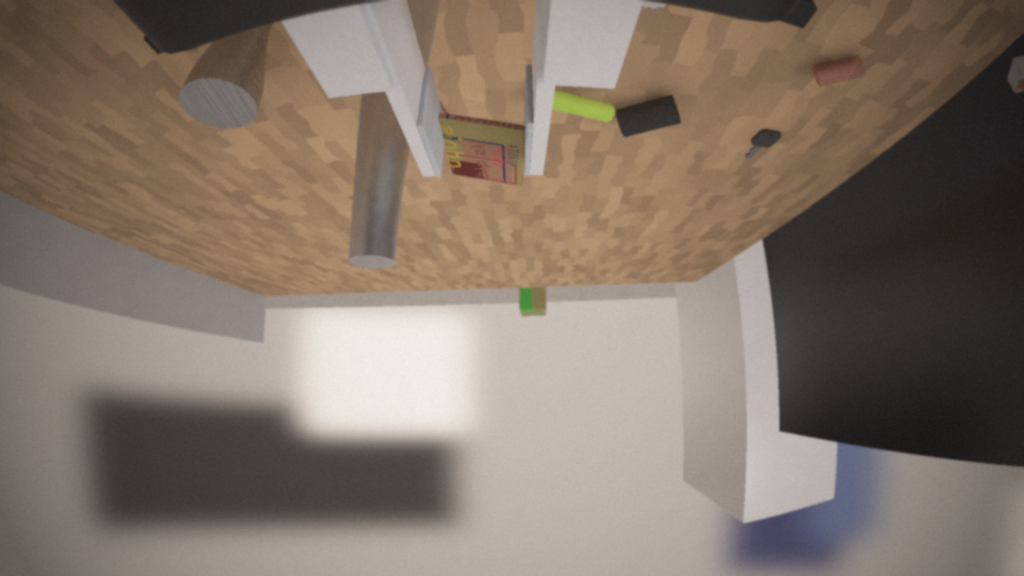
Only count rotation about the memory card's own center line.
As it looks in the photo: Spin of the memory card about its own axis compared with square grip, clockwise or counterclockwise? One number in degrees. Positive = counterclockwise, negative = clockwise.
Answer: -12
